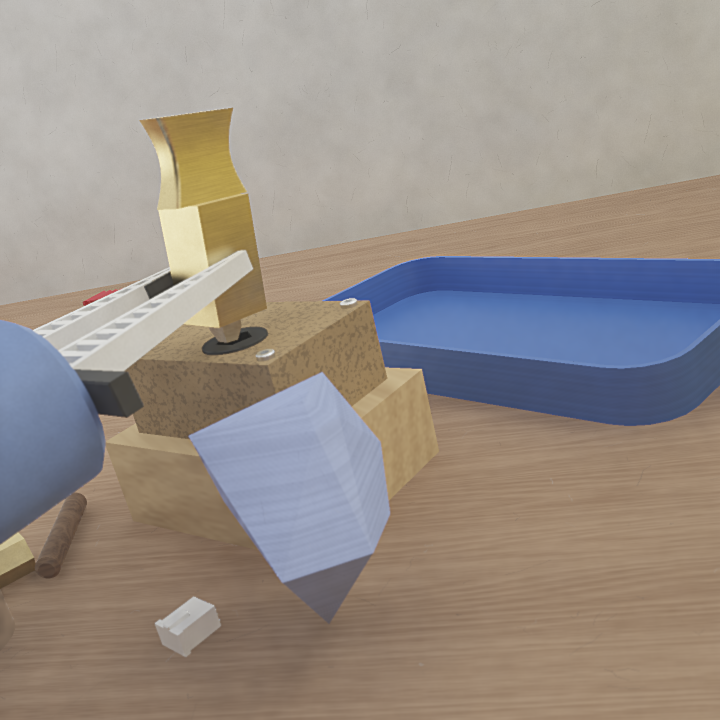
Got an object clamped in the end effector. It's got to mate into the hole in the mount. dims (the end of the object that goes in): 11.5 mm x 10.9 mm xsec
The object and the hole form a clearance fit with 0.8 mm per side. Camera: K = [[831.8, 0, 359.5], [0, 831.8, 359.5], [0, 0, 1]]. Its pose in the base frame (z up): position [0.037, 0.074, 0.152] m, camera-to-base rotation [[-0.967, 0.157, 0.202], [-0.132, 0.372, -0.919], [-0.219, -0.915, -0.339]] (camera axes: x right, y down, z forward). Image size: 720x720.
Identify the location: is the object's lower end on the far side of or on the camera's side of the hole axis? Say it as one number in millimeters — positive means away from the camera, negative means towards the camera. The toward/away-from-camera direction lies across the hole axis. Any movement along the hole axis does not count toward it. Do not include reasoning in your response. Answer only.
-0.8
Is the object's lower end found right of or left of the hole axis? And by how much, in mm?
left, 2.0 mm
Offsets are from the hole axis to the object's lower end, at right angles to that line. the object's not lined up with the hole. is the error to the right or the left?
to the left
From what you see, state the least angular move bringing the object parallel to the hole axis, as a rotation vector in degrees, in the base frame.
[-3, 5, 0]
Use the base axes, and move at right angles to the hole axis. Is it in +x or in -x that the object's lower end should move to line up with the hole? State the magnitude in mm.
-x, 1.5 mm
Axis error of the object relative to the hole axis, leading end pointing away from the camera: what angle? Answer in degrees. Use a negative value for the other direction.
-0.6
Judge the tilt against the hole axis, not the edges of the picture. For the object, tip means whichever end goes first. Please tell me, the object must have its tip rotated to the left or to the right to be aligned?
To the right.
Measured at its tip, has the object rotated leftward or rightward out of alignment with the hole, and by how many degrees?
Leftward, 5.9°
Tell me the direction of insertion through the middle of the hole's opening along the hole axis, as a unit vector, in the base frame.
[0.00, 0.00, -1.00]
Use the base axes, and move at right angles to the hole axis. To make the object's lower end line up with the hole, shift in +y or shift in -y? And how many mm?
-y, 1.5 mm
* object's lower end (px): (228, 339)
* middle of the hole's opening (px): (234, 338)
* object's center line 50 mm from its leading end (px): (203, 197)
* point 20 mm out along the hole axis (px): (218, 285)
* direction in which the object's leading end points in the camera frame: [0.12, 0.94, 0.31]
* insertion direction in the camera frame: [0.22, 0.91, 0.34]
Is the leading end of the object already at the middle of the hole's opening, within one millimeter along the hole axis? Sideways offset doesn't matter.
yes
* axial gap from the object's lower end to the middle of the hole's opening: 0.5 mm
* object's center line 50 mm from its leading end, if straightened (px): (187, 200)
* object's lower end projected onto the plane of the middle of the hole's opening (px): (229, 340)
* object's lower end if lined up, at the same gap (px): (234, 337)
